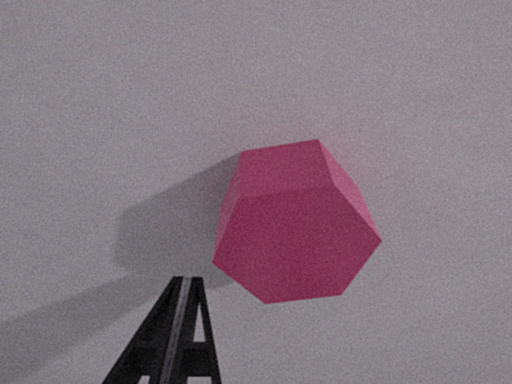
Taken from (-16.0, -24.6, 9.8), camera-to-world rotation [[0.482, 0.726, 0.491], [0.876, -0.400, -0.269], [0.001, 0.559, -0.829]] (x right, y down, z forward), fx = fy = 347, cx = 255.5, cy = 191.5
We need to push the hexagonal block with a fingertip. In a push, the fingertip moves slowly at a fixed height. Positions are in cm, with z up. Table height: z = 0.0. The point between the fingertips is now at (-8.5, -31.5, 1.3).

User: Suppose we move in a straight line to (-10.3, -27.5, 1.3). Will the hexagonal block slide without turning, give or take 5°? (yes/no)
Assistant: no
